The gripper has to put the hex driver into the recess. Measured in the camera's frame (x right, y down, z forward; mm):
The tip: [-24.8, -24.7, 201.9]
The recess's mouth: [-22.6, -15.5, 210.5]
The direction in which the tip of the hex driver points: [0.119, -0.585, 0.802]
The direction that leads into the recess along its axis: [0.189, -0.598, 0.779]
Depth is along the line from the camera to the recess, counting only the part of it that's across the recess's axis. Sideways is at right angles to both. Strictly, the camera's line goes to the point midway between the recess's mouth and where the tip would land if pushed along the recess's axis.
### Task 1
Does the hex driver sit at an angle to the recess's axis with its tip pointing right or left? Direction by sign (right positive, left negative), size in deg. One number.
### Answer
-3

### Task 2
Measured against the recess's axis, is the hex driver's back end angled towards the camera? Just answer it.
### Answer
Yes

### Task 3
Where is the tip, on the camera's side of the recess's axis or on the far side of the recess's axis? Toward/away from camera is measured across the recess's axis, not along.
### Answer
Camera's side

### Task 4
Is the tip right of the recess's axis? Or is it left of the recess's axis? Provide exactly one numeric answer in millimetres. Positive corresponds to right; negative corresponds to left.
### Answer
-7
